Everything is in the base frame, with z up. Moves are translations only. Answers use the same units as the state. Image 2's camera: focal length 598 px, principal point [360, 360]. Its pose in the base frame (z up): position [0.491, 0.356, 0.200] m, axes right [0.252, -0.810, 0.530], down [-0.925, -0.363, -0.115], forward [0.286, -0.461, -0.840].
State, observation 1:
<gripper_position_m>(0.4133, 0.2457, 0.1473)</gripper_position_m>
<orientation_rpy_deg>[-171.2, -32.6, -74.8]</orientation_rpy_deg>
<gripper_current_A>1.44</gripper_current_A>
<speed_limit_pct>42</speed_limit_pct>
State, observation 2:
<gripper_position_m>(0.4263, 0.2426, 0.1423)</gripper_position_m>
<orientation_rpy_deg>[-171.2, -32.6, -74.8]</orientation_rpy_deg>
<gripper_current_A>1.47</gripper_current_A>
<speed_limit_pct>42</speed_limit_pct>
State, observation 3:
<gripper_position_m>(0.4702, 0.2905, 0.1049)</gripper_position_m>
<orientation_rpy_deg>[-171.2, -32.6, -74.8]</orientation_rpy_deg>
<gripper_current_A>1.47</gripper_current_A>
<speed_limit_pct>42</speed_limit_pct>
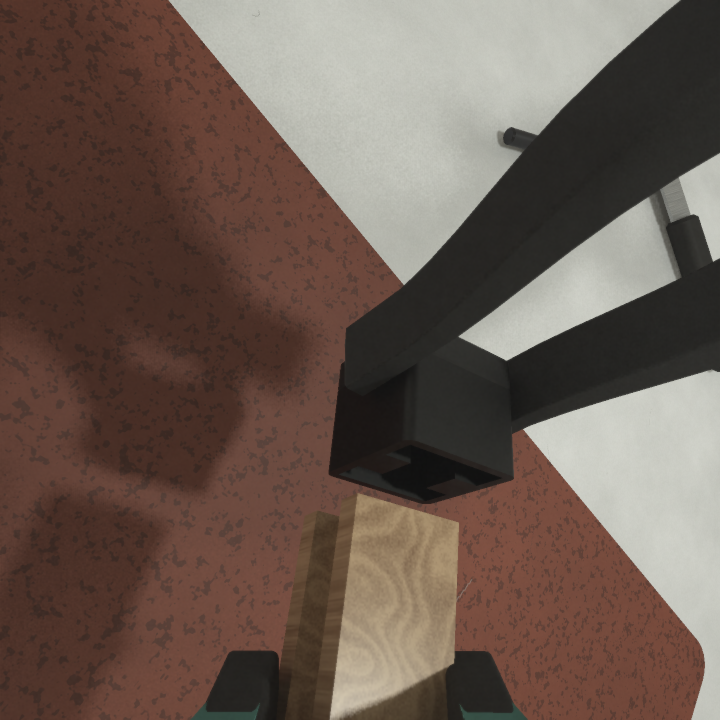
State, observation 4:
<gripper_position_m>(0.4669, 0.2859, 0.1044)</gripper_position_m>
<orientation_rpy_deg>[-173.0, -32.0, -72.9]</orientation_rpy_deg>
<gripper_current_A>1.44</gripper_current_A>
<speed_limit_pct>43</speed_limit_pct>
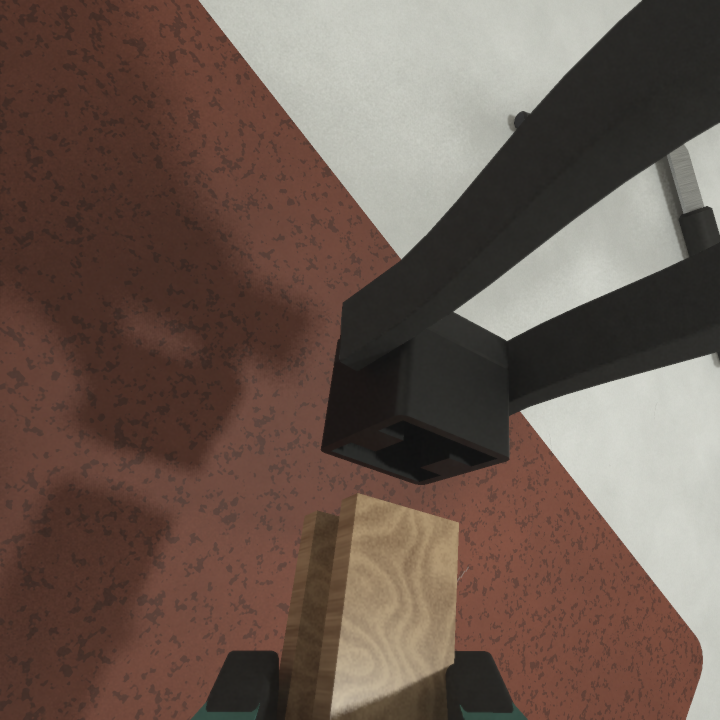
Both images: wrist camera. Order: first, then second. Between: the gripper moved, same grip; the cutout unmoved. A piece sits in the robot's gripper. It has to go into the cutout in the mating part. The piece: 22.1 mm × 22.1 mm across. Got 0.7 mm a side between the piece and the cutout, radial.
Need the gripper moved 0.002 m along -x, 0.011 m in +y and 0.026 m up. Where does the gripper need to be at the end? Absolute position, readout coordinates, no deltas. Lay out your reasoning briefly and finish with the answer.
Now at (0.4669, 0.2859, 0.1044)
Move by (-0.0020, 0.0110, 0.0260)
x: 0.4669 - 0.0020 = 0.4649
y: 0.2859 + 0.0110 = 0.2969
z: 0.1044 + 0.0260 = 0.1304
Answer: (0.4649, 0.2969, 0.1304)
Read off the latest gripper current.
1.44 A
